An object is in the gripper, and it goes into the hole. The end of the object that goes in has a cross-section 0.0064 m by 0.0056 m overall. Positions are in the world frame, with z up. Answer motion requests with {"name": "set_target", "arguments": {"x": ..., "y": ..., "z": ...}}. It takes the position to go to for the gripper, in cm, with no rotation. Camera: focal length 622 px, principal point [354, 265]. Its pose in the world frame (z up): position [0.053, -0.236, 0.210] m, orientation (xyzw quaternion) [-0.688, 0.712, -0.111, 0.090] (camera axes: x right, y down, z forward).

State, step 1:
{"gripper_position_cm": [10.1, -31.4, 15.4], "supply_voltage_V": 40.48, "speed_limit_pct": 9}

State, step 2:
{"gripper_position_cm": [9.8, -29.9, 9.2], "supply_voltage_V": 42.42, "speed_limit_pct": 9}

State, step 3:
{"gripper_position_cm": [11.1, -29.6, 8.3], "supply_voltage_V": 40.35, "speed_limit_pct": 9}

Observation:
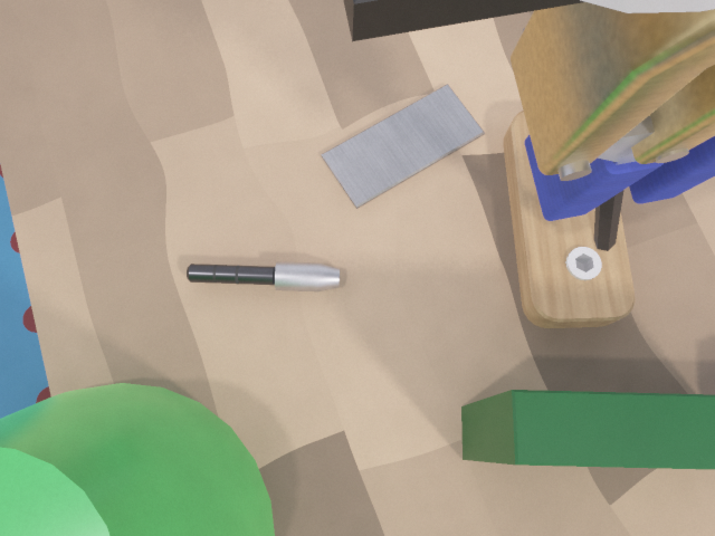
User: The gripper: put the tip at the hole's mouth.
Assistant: {"name": "set_target", "arguments": {"x": 10.9, "y": -29.5, "z": 6.8}}
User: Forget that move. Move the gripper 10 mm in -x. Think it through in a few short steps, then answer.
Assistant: Now at [11.1, -29.6, 8.3]
Move by [-1.0, 0.0, 0.0]
x: 11.1 - 1.0 = 10.1
y: -29.6 + 0.0 = -29.6
z: 8.3 + 0.0 = 8.3
=> {"name": "set_target", "arguments": {"x": 10.1, "y": -29.6, "z": 8.3}}
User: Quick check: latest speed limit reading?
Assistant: 9%
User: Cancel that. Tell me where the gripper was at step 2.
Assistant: [9.8, -29.9, 9.2]
